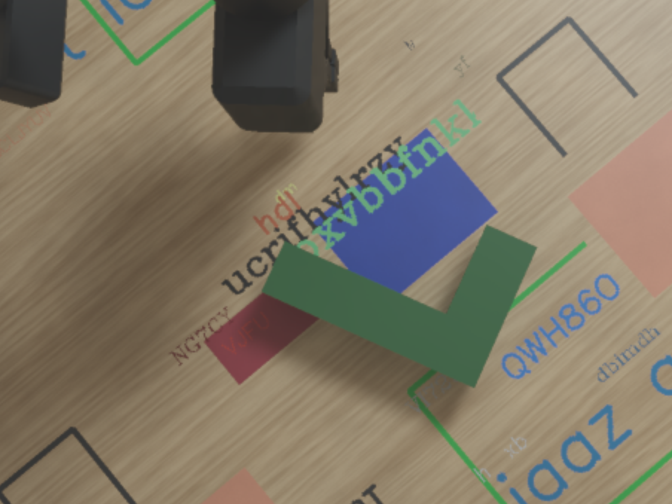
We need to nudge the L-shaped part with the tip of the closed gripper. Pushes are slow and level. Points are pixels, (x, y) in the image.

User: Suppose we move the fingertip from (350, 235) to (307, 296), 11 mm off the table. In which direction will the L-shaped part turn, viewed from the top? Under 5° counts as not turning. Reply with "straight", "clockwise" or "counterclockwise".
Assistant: counterclockwise
